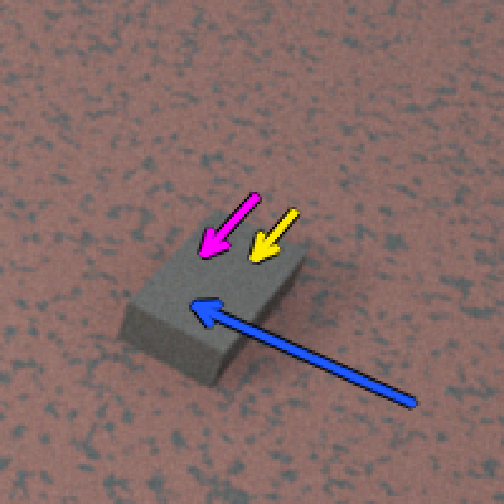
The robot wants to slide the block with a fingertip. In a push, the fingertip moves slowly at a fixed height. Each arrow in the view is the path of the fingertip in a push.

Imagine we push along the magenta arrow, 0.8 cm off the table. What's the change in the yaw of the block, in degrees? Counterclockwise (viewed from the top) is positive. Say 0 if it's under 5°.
16
